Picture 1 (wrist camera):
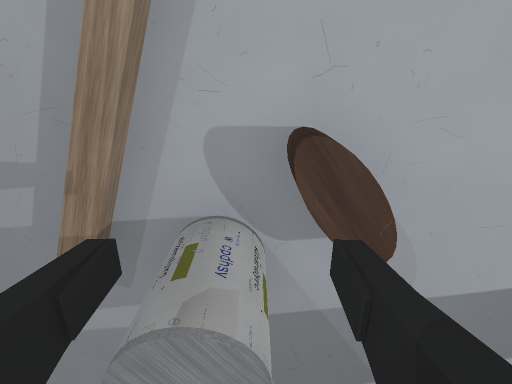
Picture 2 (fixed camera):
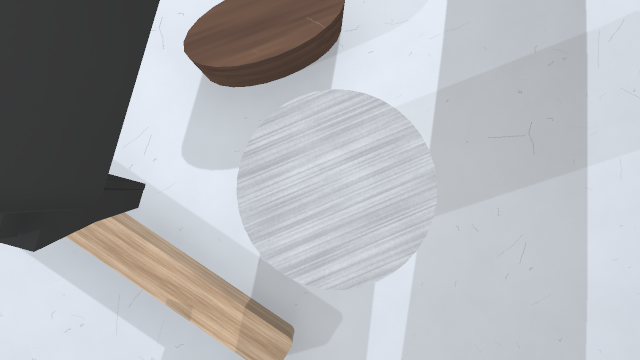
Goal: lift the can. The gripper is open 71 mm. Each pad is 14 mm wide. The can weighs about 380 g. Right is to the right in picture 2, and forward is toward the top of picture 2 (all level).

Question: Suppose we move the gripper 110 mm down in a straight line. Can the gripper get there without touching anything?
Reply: No.
